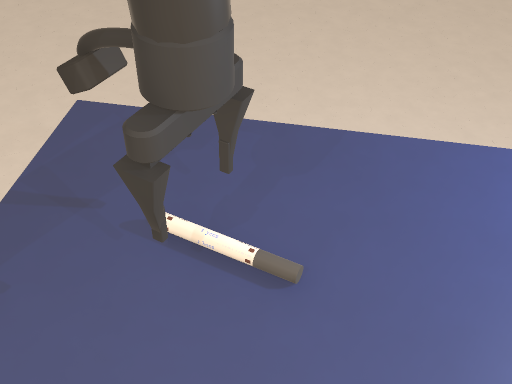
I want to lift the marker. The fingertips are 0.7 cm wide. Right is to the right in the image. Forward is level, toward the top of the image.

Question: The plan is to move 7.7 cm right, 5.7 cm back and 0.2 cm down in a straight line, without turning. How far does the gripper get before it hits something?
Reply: All the way
